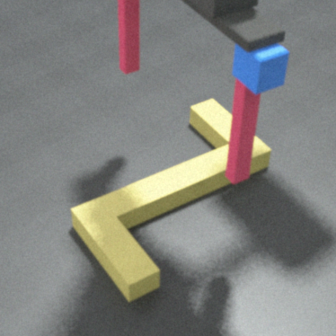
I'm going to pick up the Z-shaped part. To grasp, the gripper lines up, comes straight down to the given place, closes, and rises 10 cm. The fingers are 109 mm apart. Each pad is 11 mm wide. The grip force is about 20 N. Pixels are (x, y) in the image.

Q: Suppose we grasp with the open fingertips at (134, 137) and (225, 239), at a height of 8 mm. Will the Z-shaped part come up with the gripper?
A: Yes.
